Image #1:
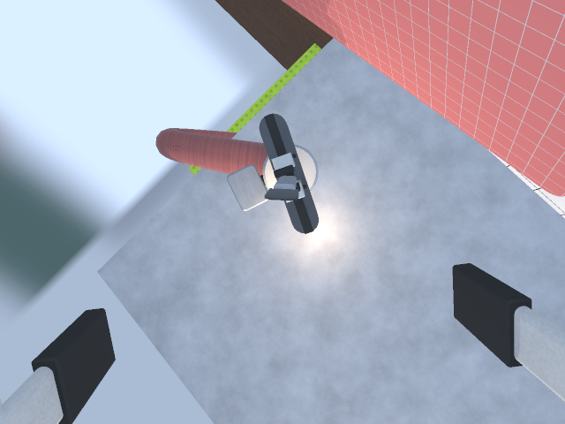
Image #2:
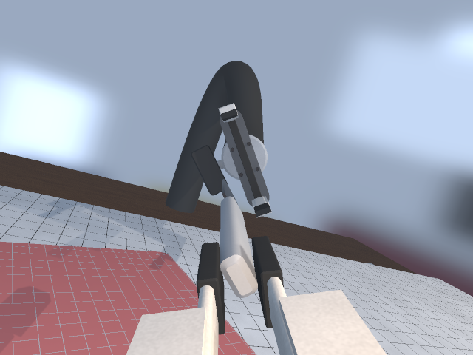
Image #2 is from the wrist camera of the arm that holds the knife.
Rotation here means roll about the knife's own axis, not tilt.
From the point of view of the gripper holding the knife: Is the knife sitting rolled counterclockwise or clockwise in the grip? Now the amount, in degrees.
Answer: Counterclockwise, 22 degrees
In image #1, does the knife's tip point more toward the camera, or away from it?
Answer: Toward
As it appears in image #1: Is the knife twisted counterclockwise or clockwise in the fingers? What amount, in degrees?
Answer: Clockwise, 22 degrees
